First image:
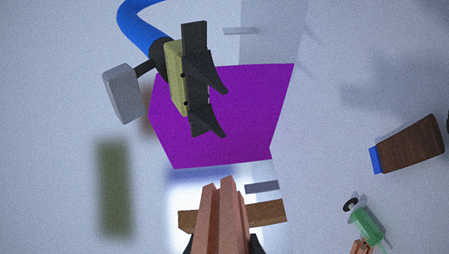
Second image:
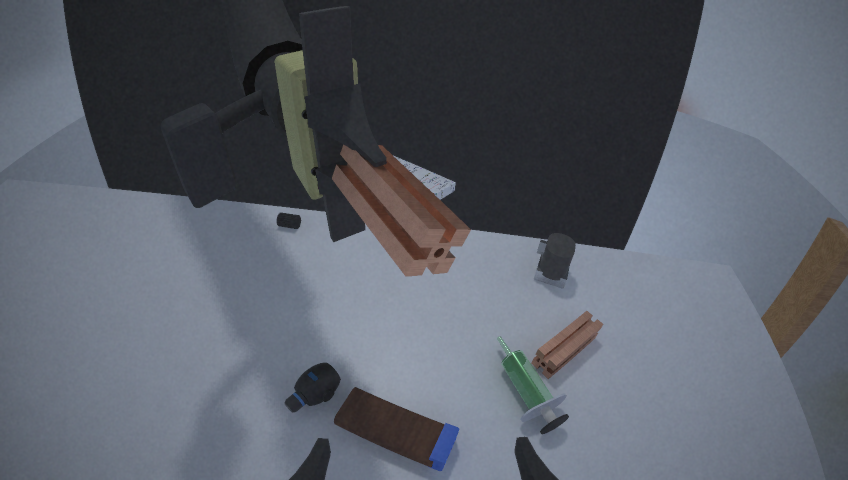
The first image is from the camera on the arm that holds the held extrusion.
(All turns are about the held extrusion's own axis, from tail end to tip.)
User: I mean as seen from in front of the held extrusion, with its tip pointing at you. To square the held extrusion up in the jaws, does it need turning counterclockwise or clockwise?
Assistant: counterclockwise
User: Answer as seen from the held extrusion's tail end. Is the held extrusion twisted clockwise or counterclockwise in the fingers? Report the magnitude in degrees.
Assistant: 26° counterclockwise
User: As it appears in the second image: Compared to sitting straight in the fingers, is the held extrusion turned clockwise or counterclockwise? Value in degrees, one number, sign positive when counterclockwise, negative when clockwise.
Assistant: -26
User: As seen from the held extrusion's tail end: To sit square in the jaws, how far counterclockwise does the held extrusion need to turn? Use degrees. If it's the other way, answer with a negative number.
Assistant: -26
